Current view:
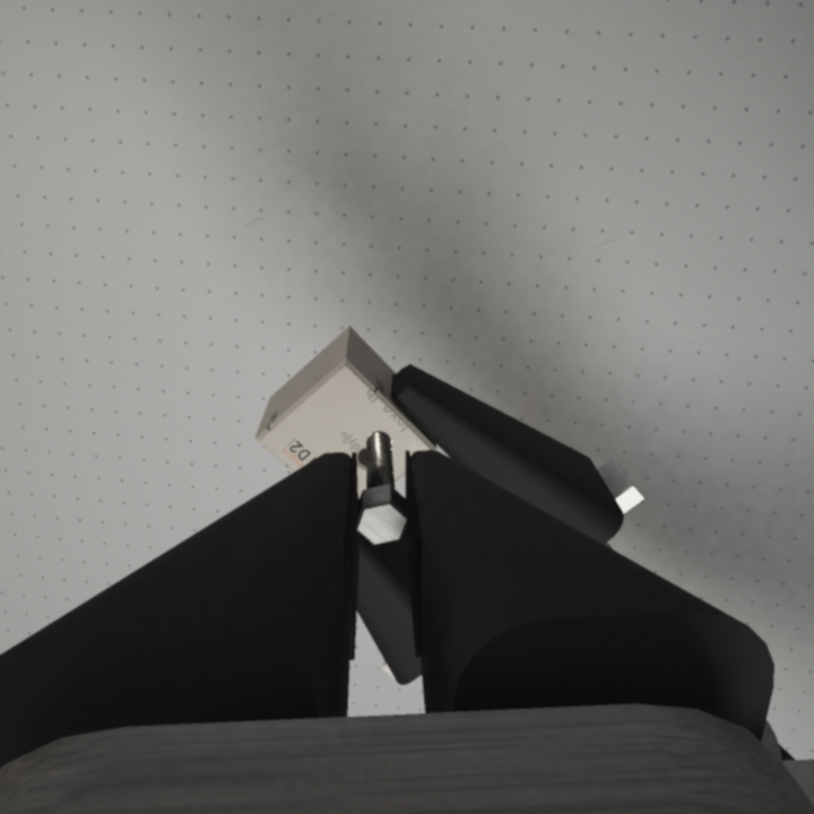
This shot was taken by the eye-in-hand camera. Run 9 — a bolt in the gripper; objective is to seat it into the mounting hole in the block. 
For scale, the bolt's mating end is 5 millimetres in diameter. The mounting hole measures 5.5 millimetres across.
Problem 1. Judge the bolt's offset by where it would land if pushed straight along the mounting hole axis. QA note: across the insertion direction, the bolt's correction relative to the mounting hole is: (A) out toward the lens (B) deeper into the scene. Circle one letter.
B

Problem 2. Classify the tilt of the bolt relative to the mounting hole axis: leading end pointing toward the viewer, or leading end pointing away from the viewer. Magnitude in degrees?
Toward, 1 deg

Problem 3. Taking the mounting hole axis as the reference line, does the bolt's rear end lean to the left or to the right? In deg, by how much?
Right, 1 deg

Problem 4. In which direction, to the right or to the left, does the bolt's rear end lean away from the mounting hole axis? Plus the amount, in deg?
Right, 1 deg

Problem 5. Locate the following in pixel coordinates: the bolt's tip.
(378, 441)

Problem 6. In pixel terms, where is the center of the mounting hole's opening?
(368, 458)

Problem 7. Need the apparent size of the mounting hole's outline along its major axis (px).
22 px

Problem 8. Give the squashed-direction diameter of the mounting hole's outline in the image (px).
19 px

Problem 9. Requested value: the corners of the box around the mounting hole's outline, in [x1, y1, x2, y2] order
[357, 449, 379, 468]

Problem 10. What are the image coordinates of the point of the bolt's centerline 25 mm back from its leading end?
(381, 517)

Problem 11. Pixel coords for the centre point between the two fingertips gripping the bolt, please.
(381, 499)

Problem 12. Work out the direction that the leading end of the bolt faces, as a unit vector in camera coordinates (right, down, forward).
[-0.06, -0.44, 0.90]

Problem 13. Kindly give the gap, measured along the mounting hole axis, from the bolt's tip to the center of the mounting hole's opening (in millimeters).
29 mm

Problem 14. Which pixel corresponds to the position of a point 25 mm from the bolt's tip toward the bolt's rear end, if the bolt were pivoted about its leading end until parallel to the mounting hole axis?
(379, 514)

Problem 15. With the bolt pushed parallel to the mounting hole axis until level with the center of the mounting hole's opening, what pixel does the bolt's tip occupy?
(378, 383)
